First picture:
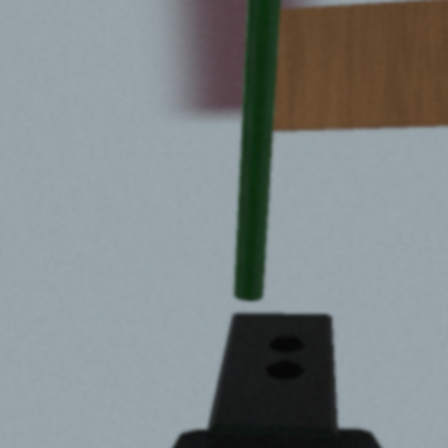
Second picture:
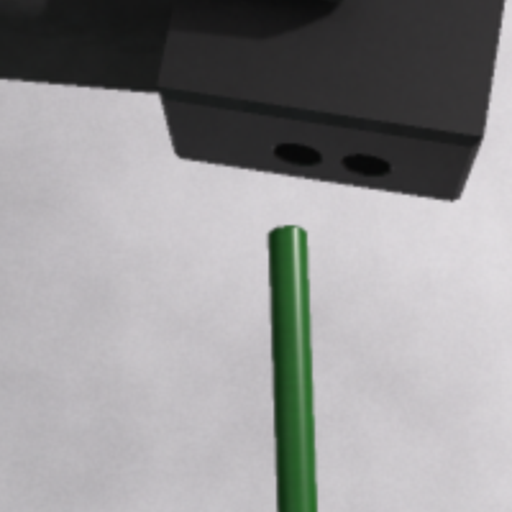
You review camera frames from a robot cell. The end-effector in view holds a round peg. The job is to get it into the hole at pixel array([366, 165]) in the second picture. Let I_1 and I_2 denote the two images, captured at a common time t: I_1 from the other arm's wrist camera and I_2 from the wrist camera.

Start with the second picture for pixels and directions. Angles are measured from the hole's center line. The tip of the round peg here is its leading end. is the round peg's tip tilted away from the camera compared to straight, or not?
no

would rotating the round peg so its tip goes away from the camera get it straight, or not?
yes

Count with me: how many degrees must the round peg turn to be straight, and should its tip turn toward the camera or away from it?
3 degrees, away from the camera.

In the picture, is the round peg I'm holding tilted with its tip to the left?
Yes

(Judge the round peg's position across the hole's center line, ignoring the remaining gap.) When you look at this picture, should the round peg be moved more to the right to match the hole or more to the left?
right

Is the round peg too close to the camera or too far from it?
Too close
